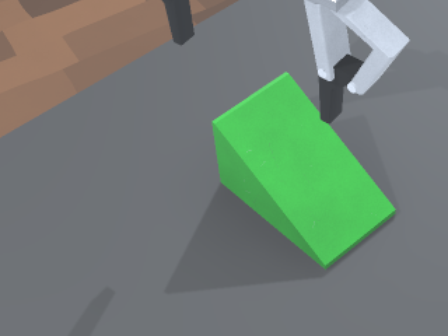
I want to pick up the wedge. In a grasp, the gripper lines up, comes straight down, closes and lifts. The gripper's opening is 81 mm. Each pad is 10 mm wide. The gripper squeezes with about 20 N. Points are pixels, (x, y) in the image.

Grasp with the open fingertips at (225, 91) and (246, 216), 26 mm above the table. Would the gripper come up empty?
Yes.
